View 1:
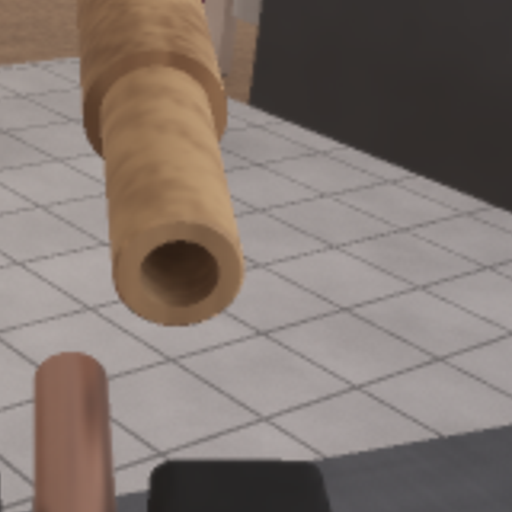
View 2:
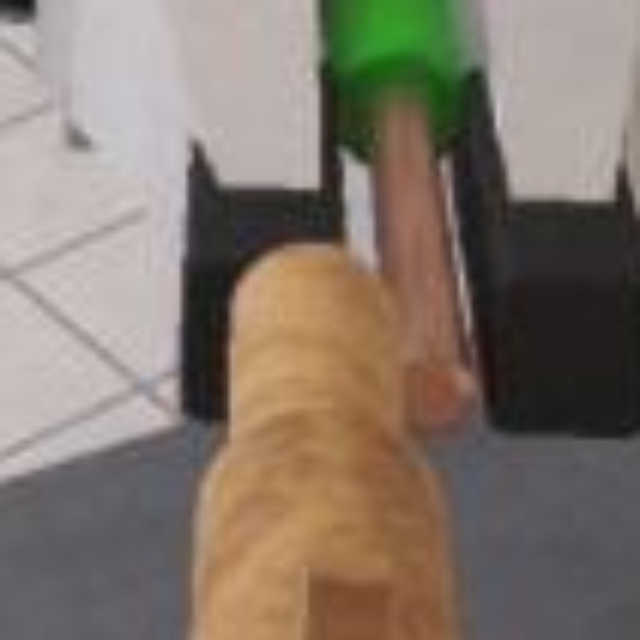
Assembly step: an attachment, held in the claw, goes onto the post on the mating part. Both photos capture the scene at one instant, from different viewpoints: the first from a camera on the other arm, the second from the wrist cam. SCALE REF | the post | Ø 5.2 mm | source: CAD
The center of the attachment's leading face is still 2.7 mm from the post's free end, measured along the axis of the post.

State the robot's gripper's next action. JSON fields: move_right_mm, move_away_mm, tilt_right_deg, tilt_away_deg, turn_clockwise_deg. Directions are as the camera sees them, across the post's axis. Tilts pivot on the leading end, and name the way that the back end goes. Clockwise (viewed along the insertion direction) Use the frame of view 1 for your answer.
{"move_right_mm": -8.1, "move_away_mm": 5.8, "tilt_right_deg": 0, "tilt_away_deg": 0, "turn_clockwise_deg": 0}
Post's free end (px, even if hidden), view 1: (70, 375)
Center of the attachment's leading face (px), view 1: (179, 274)
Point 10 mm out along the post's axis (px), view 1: (68, 291)
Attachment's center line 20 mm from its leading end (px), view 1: (157, 133)
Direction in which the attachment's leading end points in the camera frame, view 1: [-0.01, 0.41, -0.91]
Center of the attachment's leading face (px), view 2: (312, 315)
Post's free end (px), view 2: (432, 401)
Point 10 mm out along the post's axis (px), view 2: (442, 483)
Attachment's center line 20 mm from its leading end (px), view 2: (318, 486)
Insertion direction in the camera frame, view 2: [-0.02, -0.41, 0.91]
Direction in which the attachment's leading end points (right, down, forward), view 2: [-0.02, -0.41, 0.91]
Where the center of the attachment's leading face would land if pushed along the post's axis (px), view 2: (311, 294)
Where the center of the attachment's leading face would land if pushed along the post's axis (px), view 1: (182, 297)
